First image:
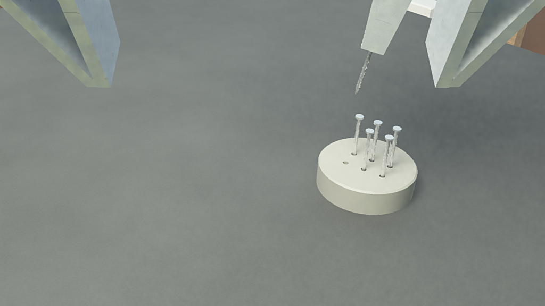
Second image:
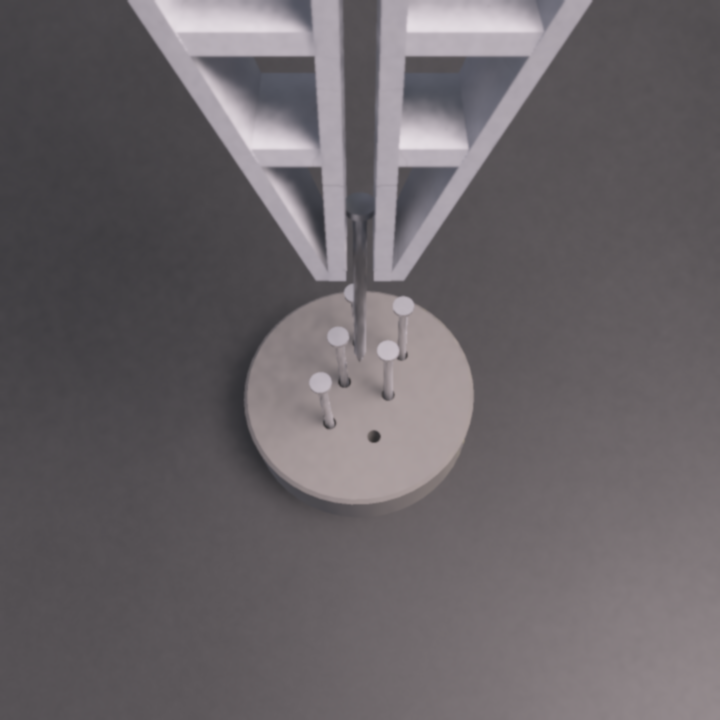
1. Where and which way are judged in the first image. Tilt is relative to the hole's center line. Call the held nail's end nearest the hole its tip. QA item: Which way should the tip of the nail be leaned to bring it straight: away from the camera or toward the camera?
The tip should be leaned 2.6° toward the camera.
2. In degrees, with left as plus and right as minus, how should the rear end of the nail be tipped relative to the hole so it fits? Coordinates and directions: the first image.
+10.1°
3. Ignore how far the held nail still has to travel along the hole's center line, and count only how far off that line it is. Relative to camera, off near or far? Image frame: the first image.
Far
